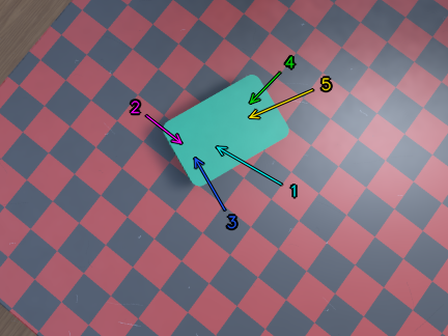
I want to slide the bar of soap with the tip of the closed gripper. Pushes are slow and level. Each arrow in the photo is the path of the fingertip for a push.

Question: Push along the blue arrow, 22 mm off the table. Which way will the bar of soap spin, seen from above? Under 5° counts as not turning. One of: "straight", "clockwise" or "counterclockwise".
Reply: clockwise
